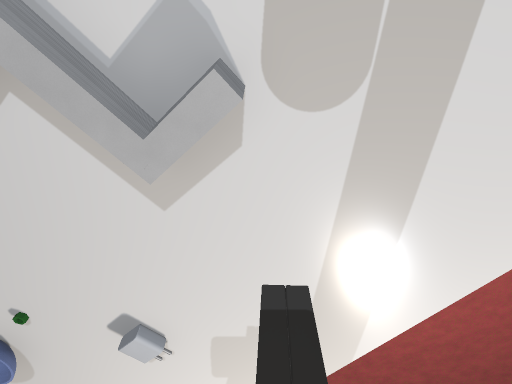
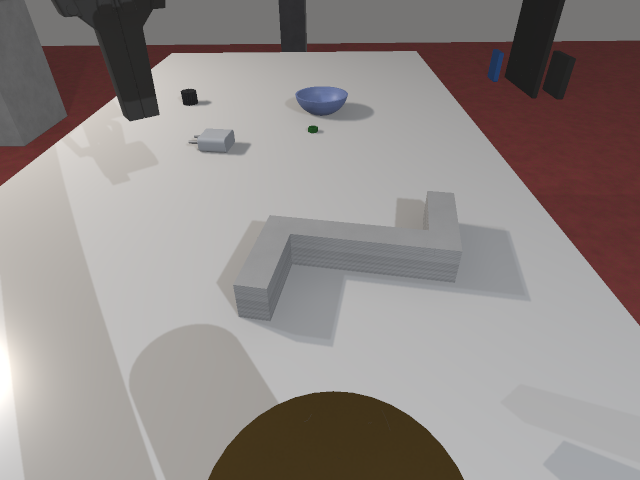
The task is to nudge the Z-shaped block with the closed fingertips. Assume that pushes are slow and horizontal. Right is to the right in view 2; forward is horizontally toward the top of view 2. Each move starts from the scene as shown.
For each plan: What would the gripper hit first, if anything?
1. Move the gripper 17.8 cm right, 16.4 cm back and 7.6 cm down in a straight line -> Nothing
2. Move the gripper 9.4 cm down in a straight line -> Nothing
